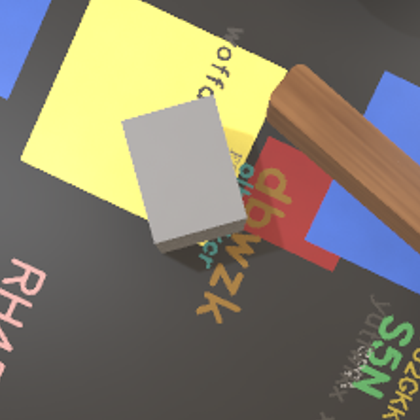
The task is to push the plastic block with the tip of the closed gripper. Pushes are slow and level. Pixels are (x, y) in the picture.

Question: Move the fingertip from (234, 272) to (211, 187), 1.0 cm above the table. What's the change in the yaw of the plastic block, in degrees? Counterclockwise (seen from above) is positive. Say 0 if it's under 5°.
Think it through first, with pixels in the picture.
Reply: In the picture, it goes mostly up.
The center of mass is at (185, 179). Projected to the push's height, it's at (186, 184).
The push's line passes right of the center of mass.
Pushing up, right of the center of mass, turns it counterclockwise.
Answer: 19
